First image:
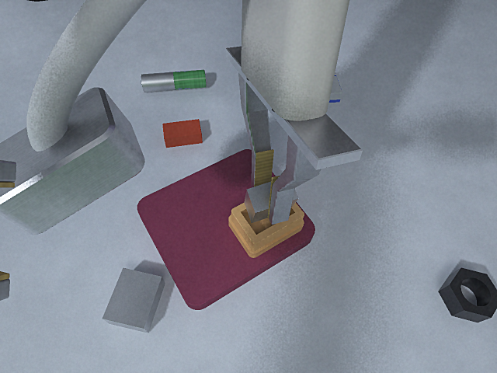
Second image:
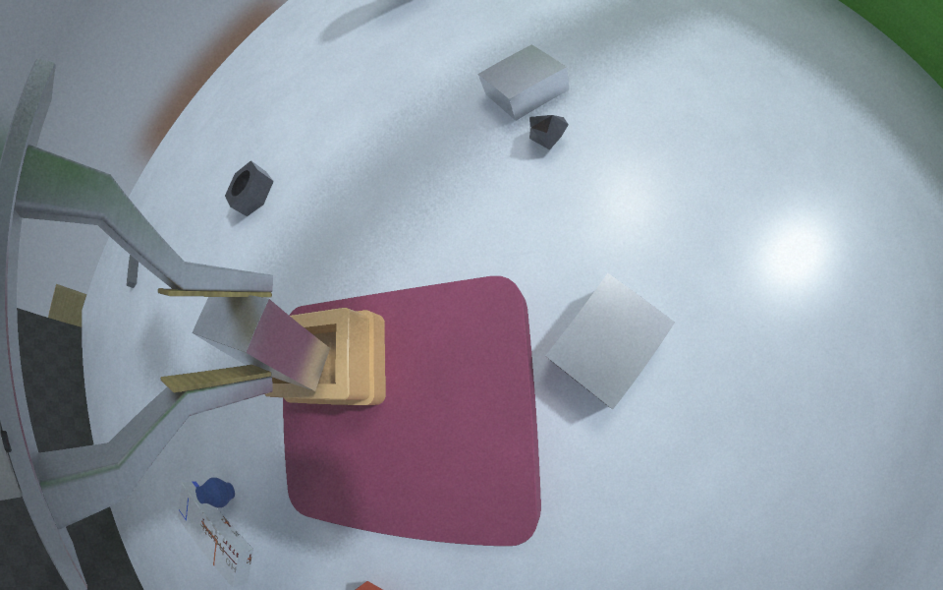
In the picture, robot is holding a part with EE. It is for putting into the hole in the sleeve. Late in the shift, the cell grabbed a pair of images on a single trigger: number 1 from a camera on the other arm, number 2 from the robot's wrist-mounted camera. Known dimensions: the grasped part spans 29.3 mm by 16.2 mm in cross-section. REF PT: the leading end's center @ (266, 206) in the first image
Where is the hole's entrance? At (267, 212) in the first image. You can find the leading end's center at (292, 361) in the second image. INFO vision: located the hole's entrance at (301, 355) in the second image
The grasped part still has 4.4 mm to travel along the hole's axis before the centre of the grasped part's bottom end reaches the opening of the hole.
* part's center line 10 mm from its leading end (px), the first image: (268, 203)
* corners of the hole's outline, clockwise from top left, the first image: (240, 211), (278, 191), (295, 212), (256, 234)
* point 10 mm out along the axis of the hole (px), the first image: (269, 205)
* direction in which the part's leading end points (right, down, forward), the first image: [-0.04, 0.28, 0.96]
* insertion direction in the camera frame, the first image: [-0.03, 0.54, 0.84]
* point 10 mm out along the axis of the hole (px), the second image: (282, 351)
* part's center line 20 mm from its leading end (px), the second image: (259, 339)
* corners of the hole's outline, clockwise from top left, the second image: (273, 330), (336, 323), (335, 383), (271, 383)
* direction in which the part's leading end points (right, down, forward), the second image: [0.16, 0.49, 0.86]
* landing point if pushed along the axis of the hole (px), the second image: (300, 362)
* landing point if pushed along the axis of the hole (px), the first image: (266, 209)

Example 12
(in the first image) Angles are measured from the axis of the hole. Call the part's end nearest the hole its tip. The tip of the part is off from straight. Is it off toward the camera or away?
away

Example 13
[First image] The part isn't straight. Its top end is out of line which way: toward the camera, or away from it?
toward

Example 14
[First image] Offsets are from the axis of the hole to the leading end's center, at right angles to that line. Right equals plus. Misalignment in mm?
-2 mm

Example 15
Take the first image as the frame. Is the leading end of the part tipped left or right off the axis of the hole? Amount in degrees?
4 degrees left

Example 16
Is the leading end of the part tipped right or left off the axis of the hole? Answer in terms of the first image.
left

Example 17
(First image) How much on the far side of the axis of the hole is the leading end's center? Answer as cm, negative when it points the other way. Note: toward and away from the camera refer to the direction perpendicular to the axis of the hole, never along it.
0.2

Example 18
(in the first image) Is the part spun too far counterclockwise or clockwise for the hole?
Clockwise

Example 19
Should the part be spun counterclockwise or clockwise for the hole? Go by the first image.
Counterclockwise
